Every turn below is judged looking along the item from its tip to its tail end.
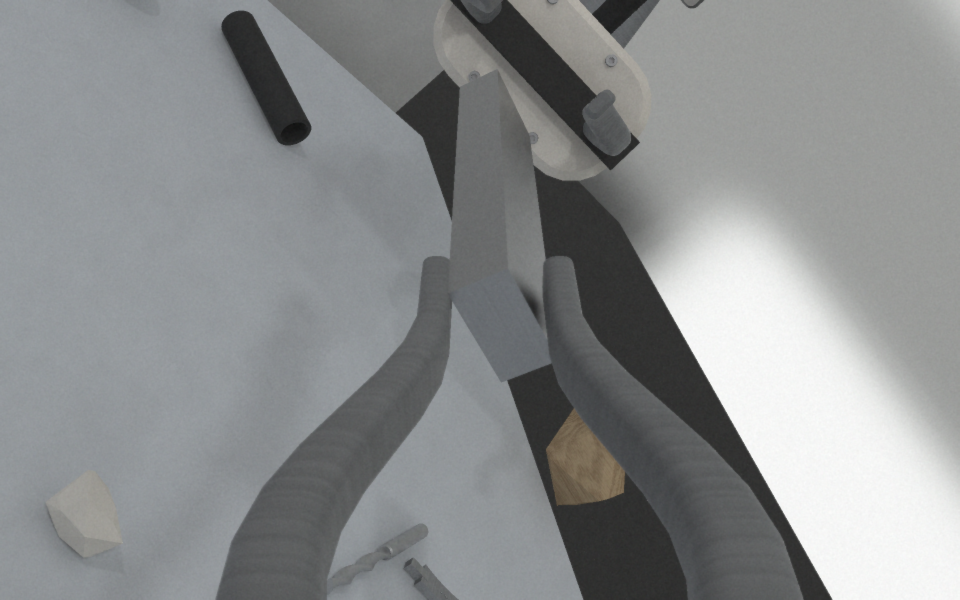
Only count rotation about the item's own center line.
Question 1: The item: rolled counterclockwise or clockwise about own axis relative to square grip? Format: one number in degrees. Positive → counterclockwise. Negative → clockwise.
-26.1
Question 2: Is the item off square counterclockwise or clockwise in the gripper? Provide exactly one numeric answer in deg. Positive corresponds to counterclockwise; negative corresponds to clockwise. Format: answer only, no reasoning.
-26.1
